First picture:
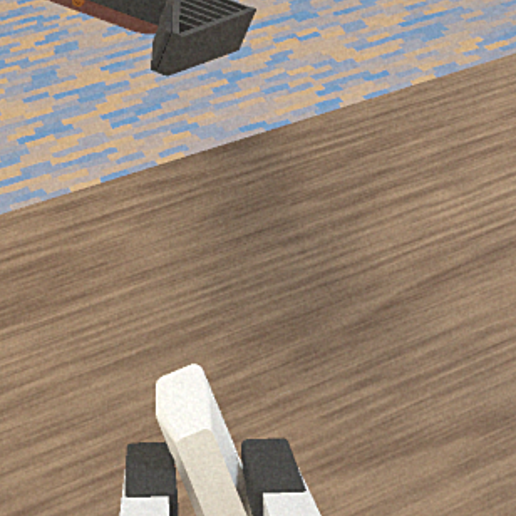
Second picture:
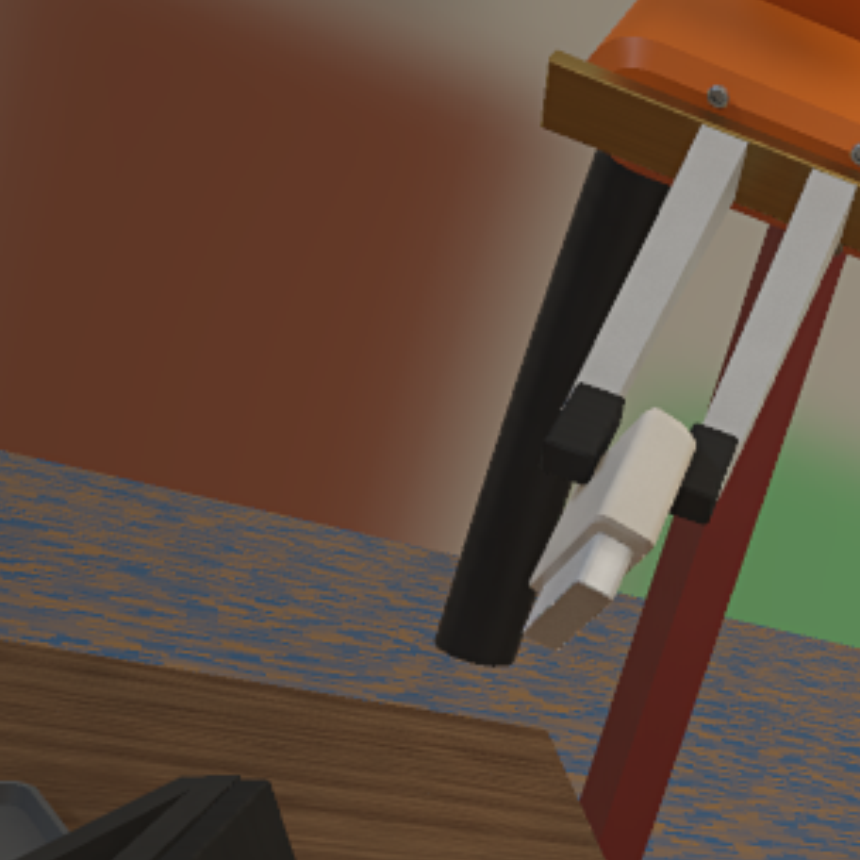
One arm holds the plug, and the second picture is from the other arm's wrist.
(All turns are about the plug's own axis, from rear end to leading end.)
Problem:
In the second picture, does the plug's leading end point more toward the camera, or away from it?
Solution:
toward

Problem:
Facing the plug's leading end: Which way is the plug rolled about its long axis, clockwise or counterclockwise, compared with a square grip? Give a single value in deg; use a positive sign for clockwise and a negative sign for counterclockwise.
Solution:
21
